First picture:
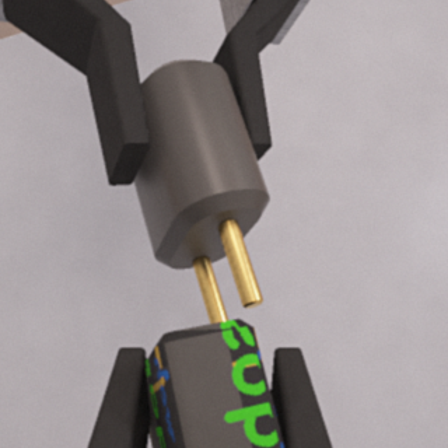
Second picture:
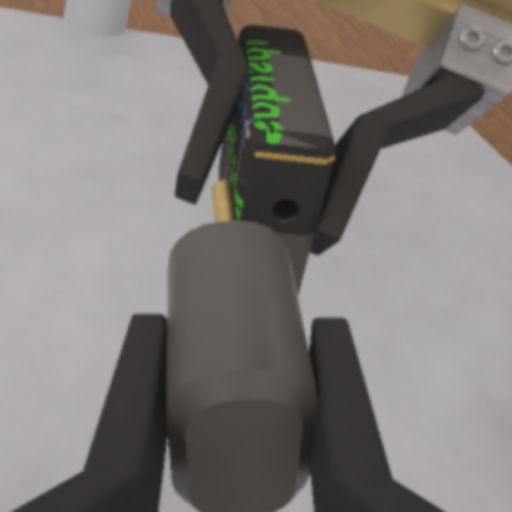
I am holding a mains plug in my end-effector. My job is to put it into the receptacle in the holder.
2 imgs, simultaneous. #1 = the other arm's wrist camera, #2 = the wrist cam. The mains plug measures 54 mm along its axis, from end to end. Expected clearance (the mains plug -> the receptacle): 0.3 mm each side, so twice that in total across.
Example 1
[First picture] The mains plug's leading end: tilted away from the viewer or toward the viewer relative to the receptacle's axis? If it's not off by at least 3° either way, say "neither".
neither
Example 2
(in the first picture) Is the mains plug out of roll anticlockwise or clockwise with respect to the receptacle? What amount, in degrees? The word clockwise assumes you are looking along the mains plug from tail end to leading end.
Anticlockwise, 8°
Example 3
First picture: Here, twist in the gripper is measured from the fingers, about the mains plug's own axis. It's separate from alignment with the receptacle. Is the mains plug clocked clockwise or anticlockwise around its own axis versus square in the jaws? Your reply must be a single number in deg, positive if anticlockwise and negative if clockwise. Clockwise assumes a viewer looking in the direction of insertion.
0
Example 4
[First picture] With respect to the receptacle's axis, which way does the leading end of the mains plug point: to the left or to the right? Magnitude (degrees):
Right, 4°
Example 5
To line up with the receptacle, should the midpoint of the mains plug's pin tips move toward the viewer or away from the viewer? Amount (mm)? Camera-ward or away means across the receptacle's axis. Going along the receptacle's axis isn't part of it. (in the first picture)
Away, 3.2 mm
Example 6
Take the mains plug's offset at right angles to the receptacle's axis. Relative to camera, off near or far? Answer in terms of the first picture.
Near
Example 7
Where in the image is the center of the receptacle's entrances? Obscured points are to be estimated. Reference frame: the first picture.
(176, 348)
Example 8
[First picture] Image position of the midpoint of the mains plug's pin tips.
(236, 319)
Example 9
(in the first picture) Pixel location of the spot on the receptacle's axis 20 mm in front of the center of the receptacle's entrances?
(158, 261)
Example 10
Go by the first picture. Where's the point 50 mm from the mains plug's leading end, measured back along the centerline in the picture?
(175, 121)
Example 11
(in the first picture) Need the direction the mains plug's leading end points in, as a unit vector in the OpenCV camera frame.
[0.28, 0.92, -0.27]
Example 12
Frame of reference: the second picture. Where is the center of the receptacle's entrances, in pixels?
(277, 246)
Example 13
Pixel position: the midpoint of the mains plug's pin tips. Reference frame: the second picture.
(222, 224)
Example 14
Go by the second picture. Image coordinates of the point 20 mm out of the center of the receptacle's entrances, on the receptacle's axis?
(285, 310)
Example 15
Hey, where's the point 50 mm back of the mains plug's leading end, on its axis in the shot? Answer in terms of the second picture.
(240, 437)
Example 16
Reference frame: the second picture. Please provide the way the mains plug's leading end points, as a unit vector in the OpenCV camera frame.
[-0.05, -0.63, 0.77]
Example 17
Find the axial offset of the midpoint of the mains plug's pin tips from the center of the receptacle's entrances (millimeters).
2.8 mm
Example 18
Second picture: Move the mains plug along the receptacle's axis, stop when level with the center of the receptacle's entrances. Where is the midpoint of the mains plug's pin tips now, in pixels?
(222, 217)
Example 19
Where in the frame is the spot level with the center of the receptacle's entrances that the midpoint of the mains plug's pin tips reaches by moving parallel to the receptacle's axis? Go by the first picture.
(240, 332)
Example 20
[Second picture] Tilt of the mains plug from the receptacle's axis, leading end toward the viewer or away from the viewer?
Toward
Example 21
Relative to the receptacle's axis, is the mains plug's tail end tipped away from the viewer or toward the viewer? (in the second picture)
Away
